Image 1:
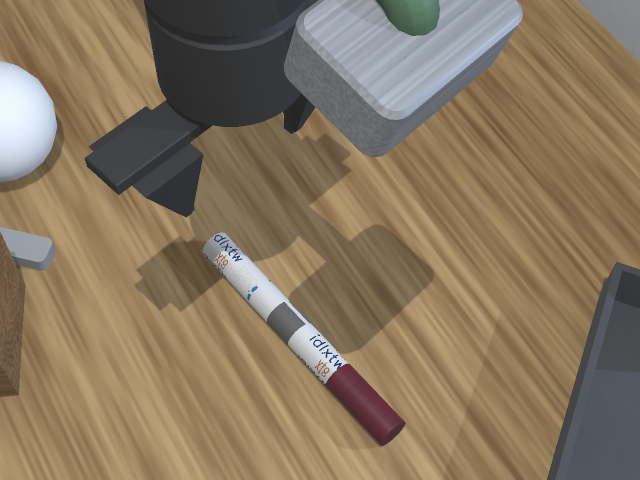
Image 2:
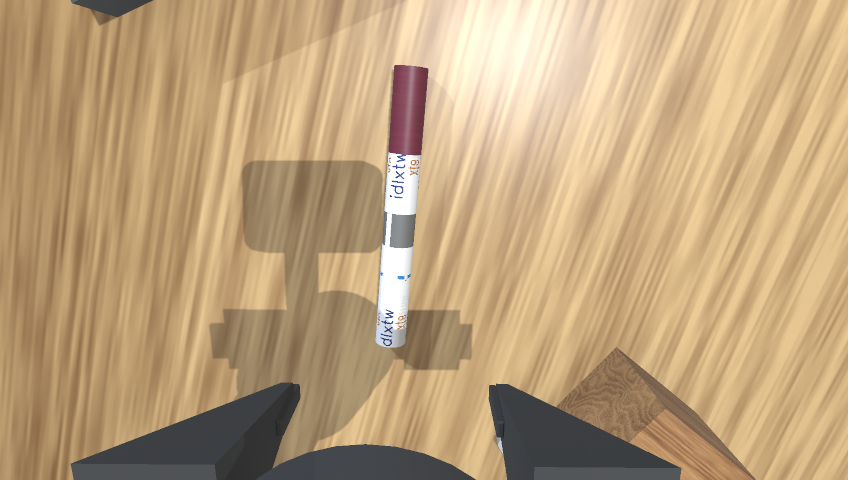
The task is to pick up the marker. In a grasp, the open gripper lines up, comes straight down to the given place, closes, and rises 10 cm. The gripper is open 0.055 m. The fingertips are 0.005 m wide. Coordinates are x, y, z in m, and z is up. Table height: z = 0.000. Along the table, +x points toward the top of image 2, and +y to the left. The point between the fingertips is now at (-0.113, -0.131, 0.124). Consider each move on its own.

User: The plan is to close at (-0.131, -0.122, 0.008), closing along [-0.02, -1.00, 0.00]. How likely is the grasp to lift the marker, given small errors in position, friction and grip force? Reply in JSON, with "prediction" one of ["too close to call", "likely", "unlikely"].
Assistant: {"prediction": "likely"}

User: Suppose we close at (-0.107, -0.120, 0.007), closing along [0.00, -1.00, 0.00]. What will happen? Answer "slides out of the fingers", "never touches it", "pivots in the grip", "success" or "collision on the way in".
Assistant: success

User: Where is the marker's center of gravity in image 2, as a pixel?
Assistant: (400, 212)

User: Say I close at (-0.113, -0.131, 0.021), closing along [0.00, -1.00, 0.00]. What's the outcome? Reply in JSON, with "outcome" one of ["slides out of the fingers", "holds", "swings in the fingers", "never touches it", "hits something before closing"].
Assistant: {"outcome": "never touches it"}

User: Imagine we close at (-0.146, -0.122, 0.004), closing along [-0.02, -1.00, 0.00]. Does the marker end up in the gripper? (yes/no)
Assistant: yes

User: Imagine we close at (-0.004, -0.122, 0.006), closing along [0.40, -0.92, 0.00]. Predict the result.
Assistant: The fingers miss it, and close on air.

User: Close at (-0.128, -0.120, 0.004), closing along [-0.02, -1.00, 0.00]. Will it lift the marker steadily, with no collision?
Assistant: Yes.

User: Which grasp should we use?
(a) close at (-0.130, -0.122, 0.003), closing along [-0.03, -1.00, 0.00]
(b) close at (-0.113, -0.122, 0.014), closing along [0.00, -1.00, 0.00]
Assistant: (a)

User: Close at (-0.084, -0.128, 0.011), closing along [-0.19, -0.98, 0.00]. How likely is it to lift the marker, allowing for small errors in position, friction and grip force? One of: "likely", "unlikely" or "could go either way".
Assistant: could go either way

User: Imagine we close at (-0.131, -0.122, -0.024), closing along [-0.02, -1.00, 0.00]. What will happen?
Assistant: A finger hits the table on the way in.

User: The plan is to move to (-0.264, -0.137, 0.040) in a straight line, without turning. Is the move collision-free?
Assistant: No
